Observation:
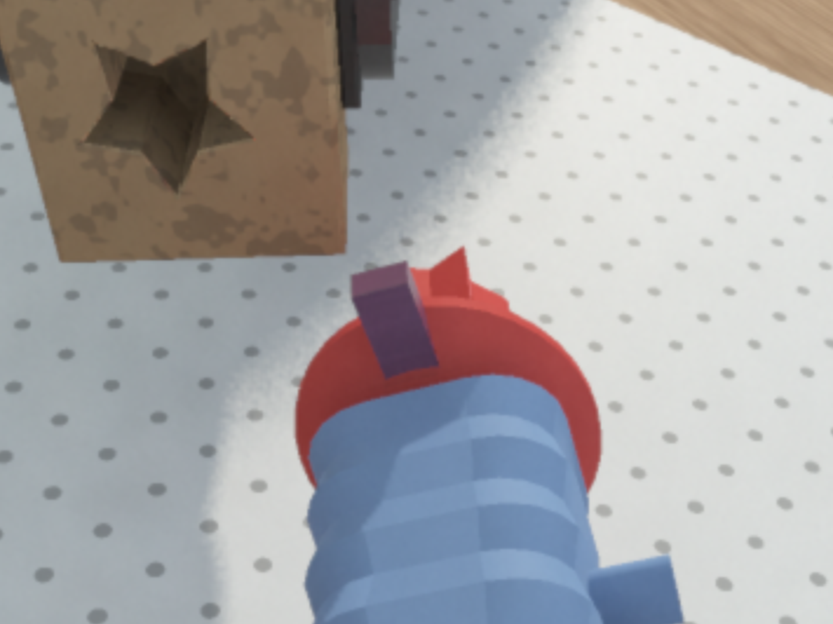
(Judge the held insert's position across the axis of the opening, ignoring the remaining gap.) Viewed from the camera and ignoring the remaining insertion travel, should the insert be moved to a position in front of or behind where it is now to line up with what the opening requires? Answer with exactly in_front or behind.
in_front
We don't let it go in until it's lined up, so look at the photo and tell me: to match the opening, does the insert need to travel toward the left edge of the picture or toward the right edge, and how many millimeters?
Toward the left edge, 29.3 mm
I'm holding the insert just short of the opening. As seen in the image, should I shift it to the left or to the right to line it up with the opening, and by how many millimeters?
To the left, 29.3 mm
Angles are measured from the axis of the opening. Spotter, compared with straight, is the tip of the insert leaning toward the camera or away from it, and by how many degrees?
Toward the camera, 4°
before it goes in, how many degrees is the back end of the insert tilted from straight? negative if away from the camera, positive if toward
-4°
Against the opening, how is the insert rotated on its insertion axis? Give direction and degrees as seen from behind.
Anticlockwise 16°
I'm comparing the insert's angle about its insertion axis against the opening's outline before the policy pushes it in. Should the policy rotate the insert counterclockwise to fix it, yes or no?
No.
